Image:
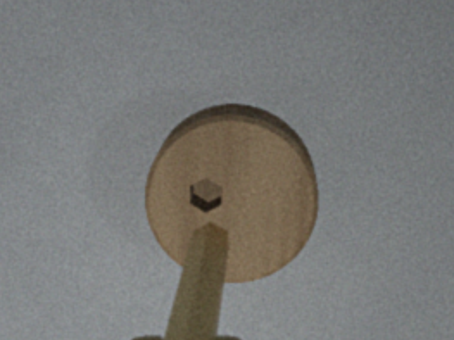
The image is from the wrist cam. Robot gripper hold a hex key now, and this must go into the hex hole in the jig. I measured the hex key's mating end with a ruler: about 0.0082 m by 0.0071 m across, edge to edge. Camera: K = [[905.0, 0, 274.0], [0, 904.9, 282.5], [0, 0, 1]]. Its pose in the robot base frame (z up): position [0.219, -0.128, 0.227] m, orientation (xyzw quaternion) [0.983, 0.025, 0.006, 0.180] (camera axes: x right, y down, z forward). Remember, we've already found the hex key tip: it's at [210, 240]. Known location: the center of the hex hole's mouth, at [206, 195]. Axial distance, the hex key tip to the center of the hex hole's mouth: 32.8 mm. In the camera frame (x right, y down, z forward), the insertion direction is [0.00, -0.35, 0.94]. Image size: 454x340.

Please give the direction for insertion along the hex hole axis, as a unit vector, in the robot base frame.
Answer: [0.00, 0.00, -1.00]
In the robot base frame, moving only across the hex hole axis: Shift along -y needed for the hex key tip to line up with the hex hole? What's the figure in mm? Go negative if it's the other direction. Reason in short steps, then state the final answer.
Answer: Move right ≈ -3.1 mm, along [0.98, -0.19, 0.00]
Move to the far side ≈ 0.3 mm, along [-0.19, -0.98, 0.00]
y: -3.1 × -0.19 + 0.3 × -0.98 = 0.3 mm
So: -0.3
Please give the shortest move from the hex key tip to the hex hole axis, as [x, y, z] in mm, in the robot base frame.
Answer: [-3.1, 0.3, 0.0]
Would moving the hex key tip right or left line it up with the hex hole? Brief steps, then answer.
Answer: Tip at [210, 240], hex hole at [206, 195]
Gap along the axis ≈ 32.8 mm
Pushed straight in, it lands at [219, 197]
Its miss has a component of 13.3 px right
Scale that way ≈ 4.24 px/mm
Offset = 13.3 / 4.24 = 3.1 mm
So: Left
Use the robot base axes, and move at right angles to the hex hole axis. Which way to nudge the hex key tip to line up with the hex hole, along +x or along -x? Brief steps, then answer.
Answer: Move right ≈ -3.1 mm, along [0.98, -0.19, 0.00]
Move to the far side ≈ 0.3 mm, along [-0.19, -0.98, 0.00]
x: -3.1 × 0.98 + 0.3 × -0.19 = -3.1 mm
So: -x
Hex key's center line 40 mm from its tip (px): [195, 316]
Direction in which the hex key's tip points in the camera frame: [0.00, -0.35, 0.94]
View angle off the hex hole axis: 16°
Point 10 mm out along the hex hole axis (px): [203, 207]
